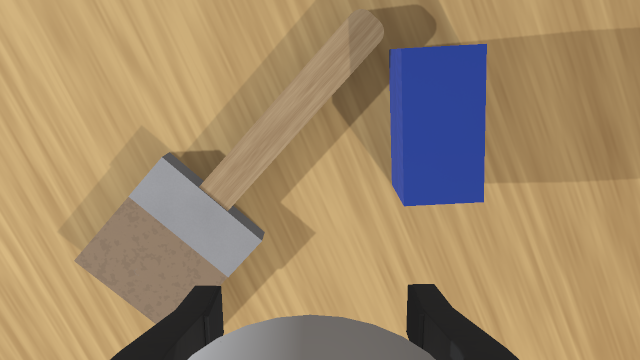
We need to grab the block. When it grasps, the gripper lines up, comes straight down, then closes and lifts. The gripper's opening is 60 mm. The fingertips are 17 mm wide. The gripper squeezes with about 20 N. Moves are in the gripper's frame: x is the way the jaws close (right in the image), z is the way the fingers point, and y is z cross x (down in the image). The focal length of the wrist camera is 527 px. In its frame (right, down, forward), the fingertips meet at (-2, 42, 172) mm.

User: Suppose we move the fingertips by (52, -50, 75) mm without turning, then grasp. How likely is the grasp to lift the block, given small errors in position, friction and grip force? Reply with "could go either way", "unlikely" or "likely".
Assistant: likely

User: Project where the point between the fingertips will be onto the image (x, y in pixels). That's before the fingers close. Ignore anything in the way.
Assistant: (433, 124)

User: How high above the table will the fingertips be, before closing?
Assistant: 25 mm
